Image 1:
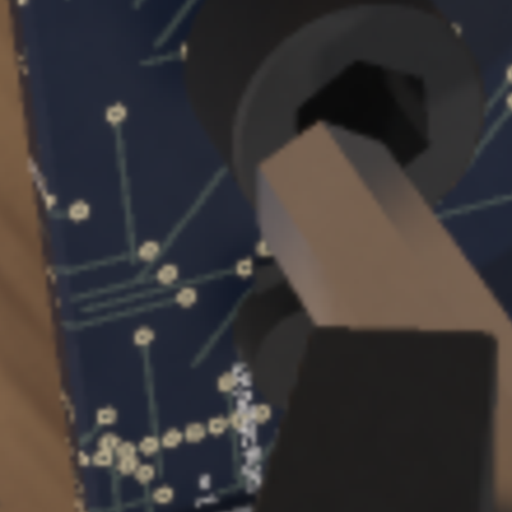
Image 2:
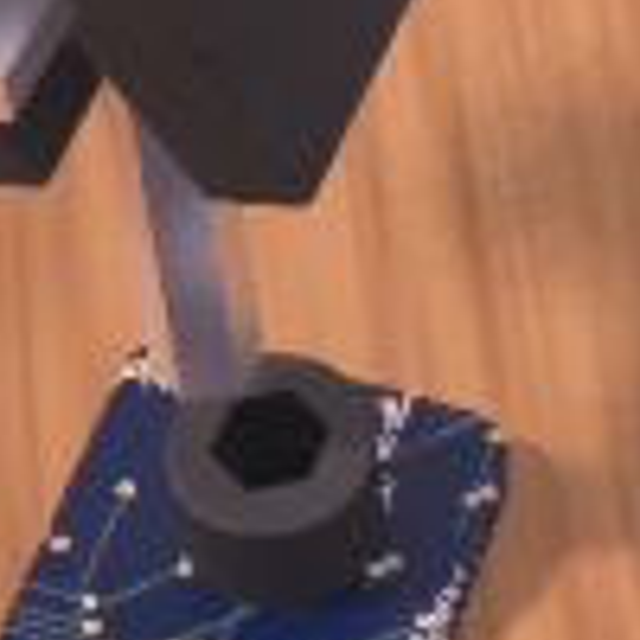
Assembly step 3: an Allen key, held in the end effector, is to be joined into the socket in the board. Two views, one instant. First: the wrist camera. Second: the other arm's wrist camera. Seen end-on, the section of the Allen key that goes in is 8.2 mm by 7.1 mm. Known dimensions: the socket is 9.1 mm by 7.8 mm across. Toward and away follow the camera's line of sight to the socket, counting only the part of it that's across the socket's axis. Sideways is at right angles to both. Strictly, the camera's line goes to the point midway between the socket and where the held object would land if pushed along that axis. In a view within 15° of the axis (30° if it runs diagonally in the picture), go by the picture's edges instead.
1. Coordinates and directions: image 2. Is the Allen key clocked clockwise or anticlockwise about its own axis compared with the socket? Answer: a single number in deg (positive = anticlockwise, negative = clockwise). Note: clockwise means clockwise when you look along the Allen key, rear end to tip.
-4
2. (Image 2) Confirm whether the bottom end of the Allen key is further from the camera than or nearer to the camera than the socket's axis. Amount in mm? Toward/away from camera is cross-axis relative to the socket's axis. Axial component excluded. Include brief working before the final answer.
Image 2: tip at (207, 358), socket at (270, 439)
Image 1: tip at (318, 183), socket at (363, 128)
Let g be the gap along the axis, d the offset away from image 2's camera, and s the offset to the right in image 2
s ≈ -3.5 mm
In image 2 it looks 6.4 mm out along the axis: 0.53 g + 0.85 d + 0.01 s = 6.4
In image 1 it looks 1.0 mm out along the axis: 0.53 g - 0.84 d - 0.04 s = 1.0
Solving: g = 6.9 mm, d = 3.3 mm
So: 3.3 mm further
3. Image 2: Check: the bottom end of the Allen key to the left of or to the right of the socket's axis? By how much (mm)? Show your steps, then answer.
Tip at (207, 358), socket at (270, 439)
Gap along the axis ≈ 6.9 mm
Pushed straight in, it lands at (215, 409)
Its miss has a component of 49.2 px to the left
Scale that way ≈ 13.87 px/mm
Offset = 49.2 / 13.87 = 3.5 mm
So: 3.5 mm left
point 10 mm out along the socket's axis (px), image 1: (419, 207)
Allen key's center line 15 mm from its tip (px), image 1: (406, 314)
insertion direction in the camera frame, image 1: [-0.42, -0.30, 0.85]
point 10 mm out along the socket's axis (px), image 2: (258, 365)
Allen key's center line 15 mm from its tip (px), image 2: (187, 240)
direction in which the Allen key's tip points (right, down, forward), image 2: [0.01, 0.65, 0.76]
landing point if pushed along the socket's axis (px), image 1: (282, 129)
